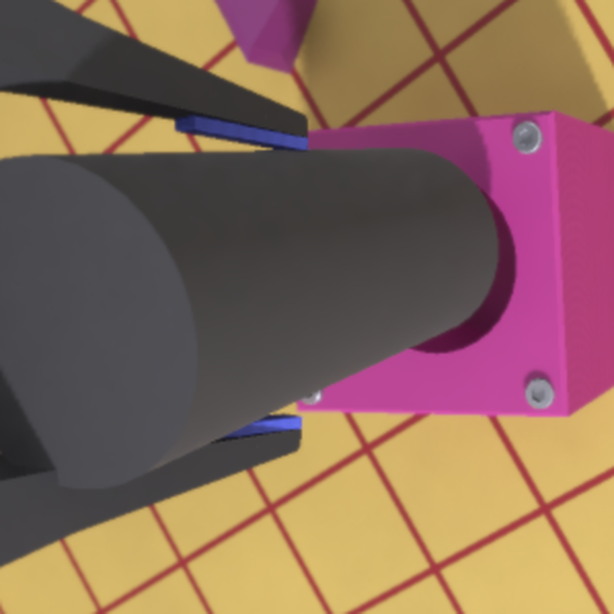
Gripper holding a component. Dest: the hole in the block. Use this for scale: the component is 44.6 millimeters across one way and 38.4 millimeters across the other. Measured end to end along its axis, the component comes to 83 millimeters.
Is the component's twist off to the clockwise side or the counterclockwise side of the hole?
clockwise

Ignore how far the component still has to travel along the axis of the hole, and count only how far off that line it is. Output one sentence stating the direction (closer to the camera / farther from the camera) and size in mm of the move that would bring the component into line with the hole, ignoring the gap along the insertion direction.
Move it 3 mm farther from the camera.

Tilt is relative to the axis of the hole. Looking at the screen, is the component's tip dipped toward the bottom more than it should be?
No

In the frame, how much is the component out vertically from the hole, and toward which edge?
4 mm, toward the top edge
